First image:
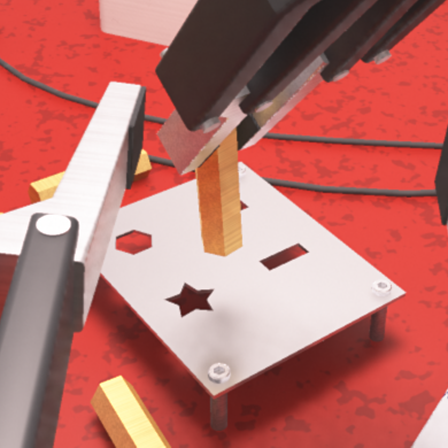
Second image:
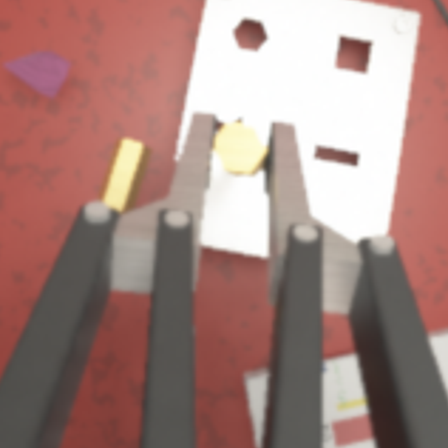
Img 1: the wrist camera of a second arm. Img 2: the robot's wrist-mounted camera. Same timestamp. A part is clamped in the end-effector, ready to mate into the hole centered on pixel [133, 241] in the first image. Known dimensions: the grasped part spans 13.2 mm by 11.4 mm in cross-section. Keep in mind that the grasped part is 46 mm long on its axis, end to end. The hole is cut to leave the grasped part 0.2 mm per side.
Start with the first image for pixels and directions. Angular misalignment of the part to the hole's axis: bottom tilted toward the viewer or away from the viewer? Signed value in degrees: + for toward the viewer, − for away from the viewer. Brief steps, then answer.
If it were straight, the part would be seen about 52° from end-on
It's seen about 47° from end-on
Its rear end leans 52 - 47 = 5° toward the viewer, so its bottom points away from the viewer
Answer: -5
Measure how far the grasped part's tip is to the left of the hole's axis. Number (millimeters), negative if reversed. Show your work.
Bottom at x=221, y=241, hole at x=133, y=241
Gap along the axis ≈ 26.1 mm
Pushed straight in, it lands at x=221, y=308
Its miss has a component of 86.0 px to the right
Scale that way ≈ 3.13 px/mm
Offset = 86.0 / 3.13 = 27.5 mm
Answer: -27.5
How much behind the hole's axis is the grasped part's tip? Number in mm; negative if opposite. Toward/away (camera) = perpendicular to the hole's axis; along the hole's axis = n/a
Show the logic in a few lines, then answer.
The first image: bottom at x=221, y=241, hole at x=133, y=241
The second image: bottom at x=247, y=158, hole at x=250, y=34
Let g be the gap along the axis, d the offset away from the first image's camera, and s the offset to the right in the first image
s ≈ 27.4 mm
In the first image it looks -2.1 mm out along the axis: 0.79 g + 0.62 d - 0.03 s = -2.1
In the second image it looks -36.0 mm out along the axis: 0.25 g + 0.86 d - 0.45 s = -36.0
Solving: g = 25.9 mm, d = -35.0 mm
Answer: -35.0
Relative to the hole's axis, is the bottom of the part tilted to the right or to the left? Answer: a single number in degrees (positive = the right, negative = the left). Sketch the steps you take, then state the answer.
Bottom at x=221, y=241
30 mm back along its center line: x=216, y=163
If it were straight, that would be at x=222, y=157
The difference has a component of 6.4 px to the left
At about 3.59 px/mm, that's 6.4 / 3.59 = 1.8 mm
Its rear end leans asin(1.8 / 30) = 3° that way, so its bottom points to the right
Answer: 3
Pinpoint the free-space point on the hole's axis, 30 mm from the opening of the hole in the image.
x=129, y=167
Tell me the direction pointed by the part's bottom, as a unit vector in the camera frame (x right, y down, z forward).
[-0.01, 0.81, 0.59]
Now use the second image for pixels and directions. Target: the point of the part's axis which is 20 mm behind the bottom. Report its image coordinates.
x=244, y=154
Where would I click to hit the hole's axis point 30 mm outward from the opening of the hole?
x=256, y=10
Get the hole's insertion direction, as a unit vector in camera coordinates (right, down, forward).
[-0.08, 0.12, 0.99]
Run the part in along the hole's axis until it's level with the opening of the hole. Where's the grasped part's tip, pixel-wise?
x=242, y=164
